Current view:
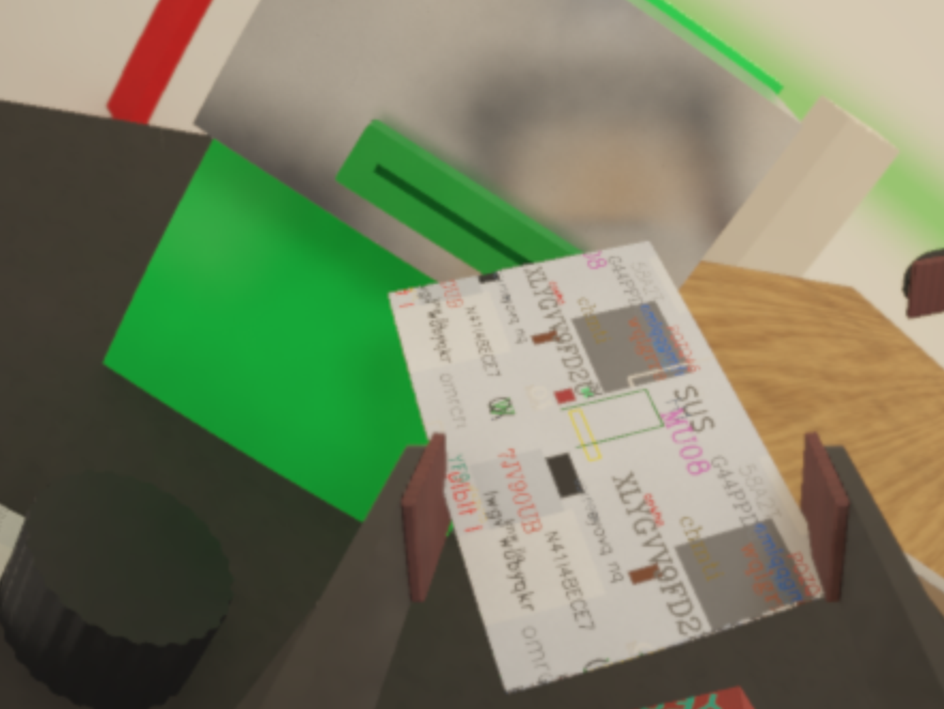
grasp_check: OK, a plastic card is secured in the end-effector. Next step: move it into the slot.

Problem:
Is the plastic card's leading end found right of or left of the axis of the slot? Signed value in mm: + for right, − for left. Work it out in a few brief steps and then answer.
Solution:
Tip at (521, 267), slot at (487, 239)
Gap along the axis ≈ 9.5 mm
Pushed straight in, it lands at (525, 251)
Its miss has a component of 39.5 px right
Scale that way ≈ 4.81 px/mm
Offset = 39.5 / 4.81 = 8.2 mm
=> +8.2

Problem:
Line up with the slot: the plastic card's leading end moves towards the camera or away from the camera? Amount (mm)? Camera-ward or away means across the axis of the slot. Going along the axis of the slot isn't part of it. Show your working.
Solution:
Tip at (521, 267), slot at (487, 239)
Gap along the axis ≈ 9.5 mm
Pushed straight in, it lands at (525, 251)
Its miss has a component of 3.0 px away from the camera
Scale that way ≈ 4.54 px/mm
Offset = 3.0 / 4.54 = 0.7 mm
=> 0.7 mm towards

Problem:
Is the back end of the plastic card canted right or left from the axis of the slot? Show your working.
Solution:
Tip at (521, 267)
50 mm back along its center line: (603, 460)
If it were straight, that would be at (500, 380)
The difference has a component of 124.3 px right
At about 6.2 px/mm, that's 124.3 / 6.2 = 20.0 mm
Its back end leans asin(20.0 / 50) = 24° that way, so its tip points left
=> right

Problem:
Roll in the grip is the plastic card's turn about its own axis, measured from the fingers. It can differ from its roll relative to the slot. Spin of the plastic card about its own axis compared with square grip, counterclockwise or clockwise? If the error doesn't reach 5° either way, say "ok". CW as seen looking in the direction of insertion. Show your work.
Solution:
Across its tip, its midline runs from (395, 293) to (642, 243)
Square in the fingers, that would run from (396, 298) to (642, 238)
So it's rolled about 3° clockwise
=> ok

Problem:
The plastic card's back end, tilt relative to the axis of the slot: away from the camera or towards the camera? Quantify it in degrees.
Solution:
17° away

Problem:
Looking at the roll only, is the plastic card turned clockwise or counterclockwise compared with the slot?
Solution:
counterclockwise

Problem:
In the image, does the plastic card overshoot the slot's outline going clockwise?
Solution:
No.
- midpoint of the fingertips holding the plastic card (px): (625, 479)
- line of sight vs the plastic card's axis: 44°
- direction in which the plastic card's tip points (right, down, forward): [-0.34, -0.65, 0.68]
